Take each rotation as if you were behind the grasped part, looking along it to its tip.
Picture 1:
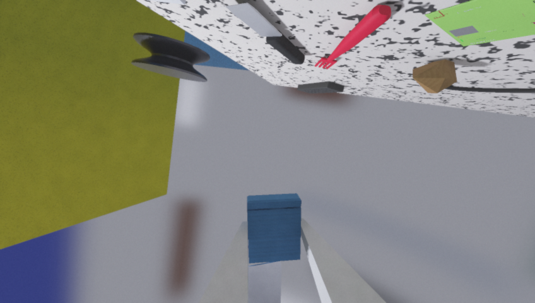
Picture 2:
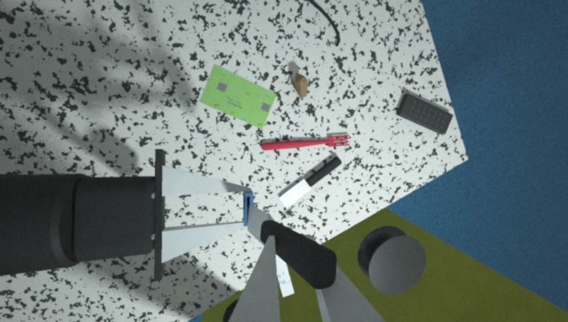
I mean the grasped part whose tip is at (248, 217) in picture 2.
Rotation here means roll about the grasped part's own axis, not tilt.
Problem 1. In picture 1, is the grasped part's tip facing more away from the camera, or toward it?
toward

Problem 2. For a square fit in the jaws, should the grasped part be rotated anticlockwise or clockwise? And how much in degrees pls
6° anticlockwise

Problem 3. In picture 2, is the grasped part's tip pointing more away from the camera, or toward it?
away
